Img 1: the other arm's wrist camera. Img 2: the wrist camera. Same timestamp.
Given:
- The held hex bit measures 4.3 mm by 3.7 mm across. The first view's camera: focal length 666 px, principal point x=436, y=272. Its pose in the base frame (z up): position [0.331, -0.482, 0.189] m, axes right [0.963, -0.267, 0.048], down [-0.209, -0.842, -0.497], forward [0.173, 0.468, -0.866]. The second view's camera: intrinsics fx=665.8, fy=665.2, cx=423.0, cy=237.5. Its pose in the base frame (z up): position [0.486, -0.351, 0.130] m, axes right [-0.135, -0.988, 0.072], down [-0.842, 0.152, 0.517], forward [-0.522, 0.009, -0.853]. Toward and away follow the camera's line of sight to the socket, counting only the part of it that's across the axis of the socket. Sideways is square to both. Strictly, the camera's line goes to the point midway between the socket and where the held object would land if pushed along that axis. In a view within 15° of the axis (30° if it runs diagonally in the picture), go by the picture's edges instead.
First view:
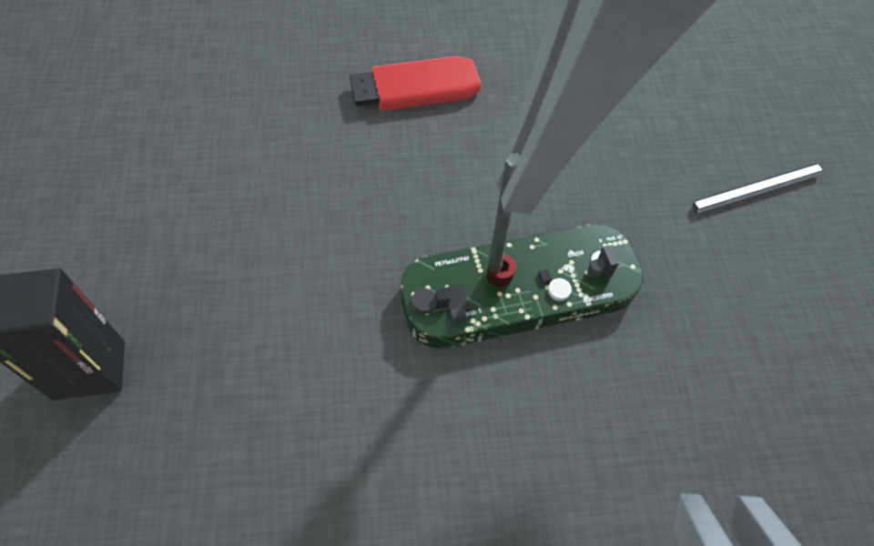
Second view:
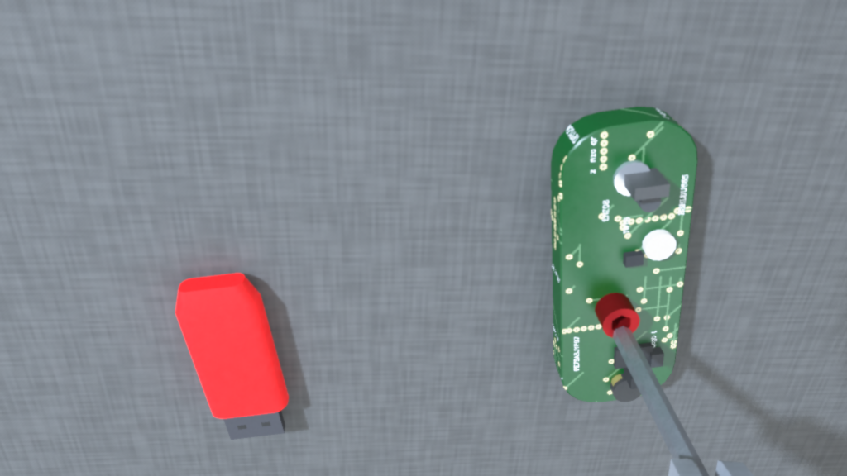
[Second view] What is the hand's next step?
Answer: Swing the held hex bit's rear end 2.8 deg toward the viewer, pivoting on its tip. Turn it 8.7 deg anticlockwise, as seen from its rear end. Move the held hex bit 1 mm to the right and 2 mm toward the viewer. Then guide it straight in.
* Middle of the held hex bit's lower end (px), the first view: x=494, y=266
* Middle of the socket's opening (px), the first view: x=502, y=265
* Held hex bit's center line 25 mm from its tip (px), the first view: x=503, y=222
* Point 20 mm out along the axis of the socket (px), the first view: x=511, y=229
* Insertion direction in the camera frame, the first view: [-0.05, 0.50, 0.87]
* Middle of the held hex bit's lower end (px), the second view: x=621, y=332
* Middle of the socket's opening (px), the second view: x=621, y=323
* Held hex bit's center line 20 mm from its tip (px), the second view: x=655, y=398
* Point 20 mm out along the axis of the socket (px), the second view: x=653, y=386
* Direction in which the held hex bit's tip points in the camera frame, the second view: [-0.10, -0.55, 0.83]
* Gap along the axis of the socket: 0 mm
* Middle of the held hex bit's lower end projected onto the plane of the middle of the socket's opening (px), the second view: x=620, y=331
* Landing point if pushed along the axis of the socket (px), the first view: x=494, y=267
